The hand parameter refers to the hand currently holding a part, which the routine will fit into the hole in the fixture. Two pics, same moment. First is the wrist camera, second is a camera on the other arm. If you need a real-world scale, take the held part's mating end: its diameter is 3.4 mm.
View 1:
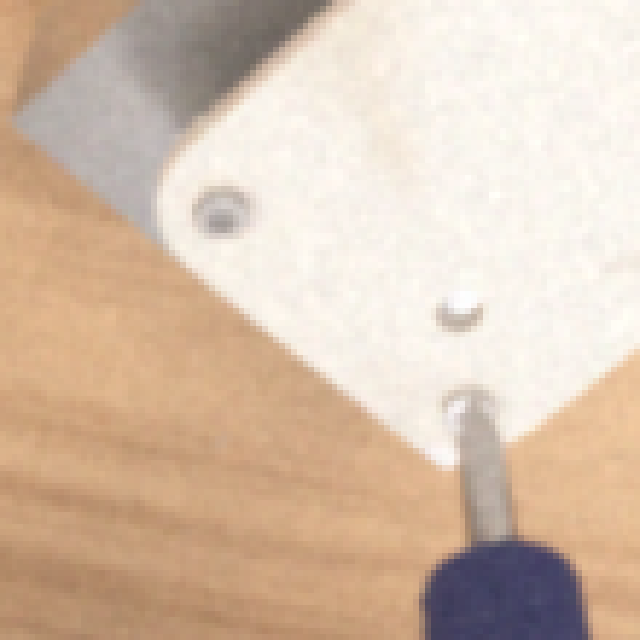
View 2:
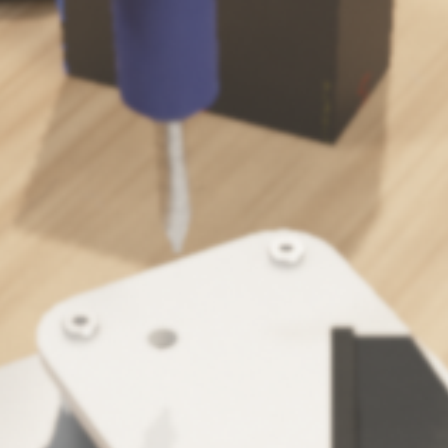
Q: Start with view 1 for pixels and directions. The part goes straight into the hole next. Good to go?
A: Not yet. Move the part 2.0 mm farther from the camera. Then slide it straight in.
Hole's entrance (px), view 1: [459, 313]
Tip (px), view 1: [472, 393]
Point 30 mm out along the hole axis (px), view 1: [496, 575]
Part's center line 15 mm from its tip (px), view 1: [492, 535]
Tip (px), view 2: [177, 251]
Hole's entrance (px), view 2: [162, 338]
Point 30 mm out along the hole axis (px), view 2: [154, 117]
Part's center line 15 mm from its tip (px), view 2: [170, 136]
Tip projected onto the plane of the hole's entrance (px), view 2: [179, 340]
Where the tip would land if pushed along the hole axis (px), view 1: [458, 292]
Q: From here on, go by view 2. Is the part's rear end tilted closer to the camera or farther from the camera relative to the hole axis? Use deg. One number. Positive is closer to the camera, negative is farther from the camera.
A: 0
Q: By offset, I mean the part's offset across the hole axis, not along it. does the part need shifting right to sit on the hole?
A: no
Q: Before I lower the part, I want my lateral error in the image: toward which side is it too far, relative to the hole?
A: The right.
